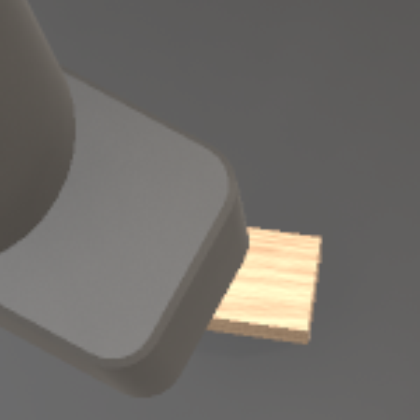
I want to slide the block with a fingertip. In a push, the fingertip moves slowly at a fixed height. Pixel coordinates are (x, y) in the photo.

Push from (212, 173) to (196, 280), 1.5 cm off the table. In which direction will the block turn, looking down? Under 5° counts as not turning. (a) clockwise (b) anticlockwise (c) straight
b
